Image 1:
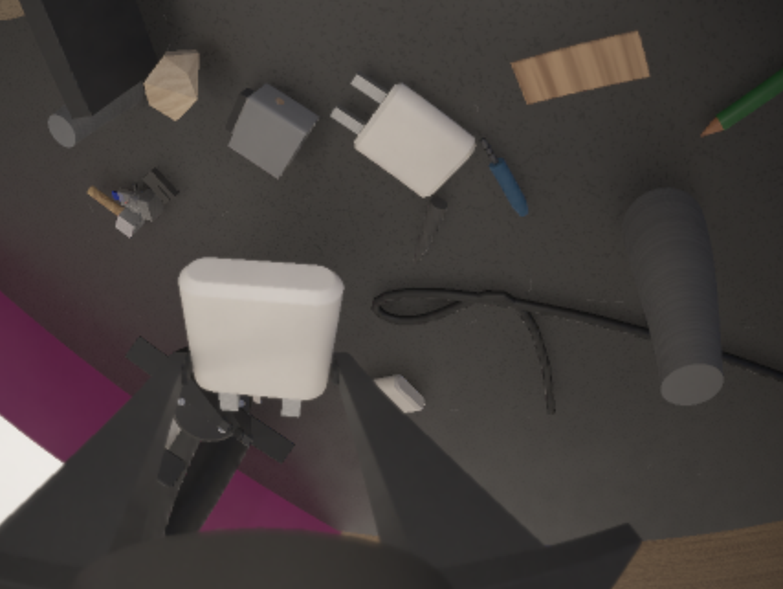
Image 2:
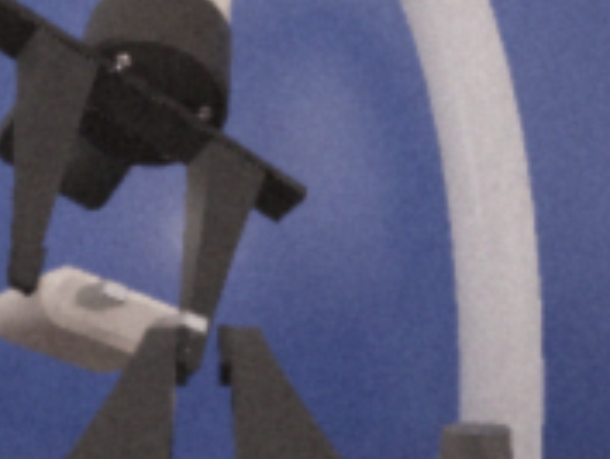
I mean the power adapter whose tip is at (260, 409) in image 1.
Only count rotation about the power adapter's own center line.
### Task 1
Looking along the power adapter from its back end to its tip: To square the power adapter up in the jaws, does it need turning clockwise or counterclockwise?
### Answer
Counterclockwise
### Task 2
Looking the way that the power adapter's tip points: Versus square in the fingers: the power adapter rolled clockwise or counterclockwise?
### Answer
Clockwise
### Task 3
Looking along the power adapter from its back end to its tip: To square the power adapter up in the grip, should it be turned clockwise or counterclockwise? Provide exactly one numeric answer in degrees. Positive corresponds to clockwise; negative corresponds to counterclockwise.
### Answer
-7
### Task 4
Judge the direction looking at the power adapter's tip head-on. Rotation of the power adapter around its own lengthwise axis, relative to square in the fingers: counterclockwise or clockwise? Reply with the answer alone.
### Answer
Counterclockwise
